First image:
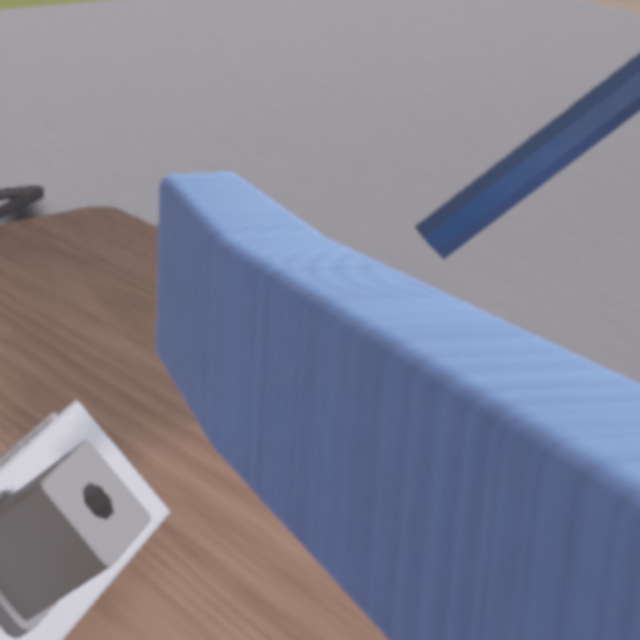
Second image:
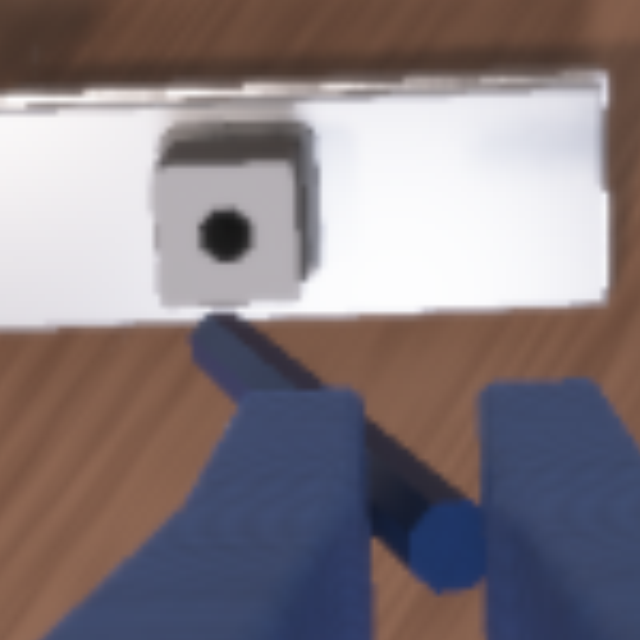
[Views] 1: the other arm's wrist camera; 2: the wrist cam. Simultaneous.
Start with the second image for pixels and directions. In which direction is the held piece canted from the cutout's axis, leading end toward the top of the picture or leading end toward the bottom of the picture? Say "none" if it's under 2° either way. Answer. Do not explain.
none
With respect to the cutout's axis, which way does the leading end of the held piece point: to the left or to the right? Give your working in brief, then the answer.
Leading end at [222, 343]
50 mm back along its center line: [355, 460]
If it were straight, that would be at [174, 475]
The difference has a component of 178.8 px to the right
At about 11.87 px/mm, that's 178.8 / 11.87 = 15.1 mm
Its rear end leans asin(15.1 / 50) = 18° that way, so its leading end points to the left
Final answer: Left
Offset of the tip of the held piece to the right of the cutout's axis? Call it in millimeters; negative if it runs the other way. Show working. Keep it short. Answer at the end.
Leading end at [222, 343], cutout at [226, 235]
Gap along the axis ≈ 83.2 mm
Pushed straight in, it lands at [268, 215]
Its miss has a component of 43.2 px to the right
Scale that way ≈ 6.93 px/mm
Offset = 43.2 / 6.93 = 6.2 mm
Final answer: 6.2
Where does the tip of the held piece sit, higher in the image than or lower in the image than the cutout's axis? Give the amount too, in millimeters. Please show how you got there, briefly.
Leading end at [222, 343], cutout at [226, 235]
Gap along the axis ≈ 83.2 mm
Pushed straight in, it lands at [268, 215]
Its miss has a component of 20.2 px toward the top of the picture
Scale that way ≈ 6.87 px/mm
Offset = 20.2 / 6.87 = 2.9 mm
Final answer: 2.9 mm higher
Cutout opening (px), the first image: [98, 500]
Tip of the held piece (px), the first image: [429, 242]
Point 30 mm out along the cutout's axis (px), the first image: [202, 427]
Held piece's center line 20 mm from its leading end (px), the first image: [533, 162]
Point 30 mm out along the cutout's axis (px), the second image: [208, 275]
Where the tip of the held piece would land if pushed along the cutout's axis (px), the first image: [103, 475]
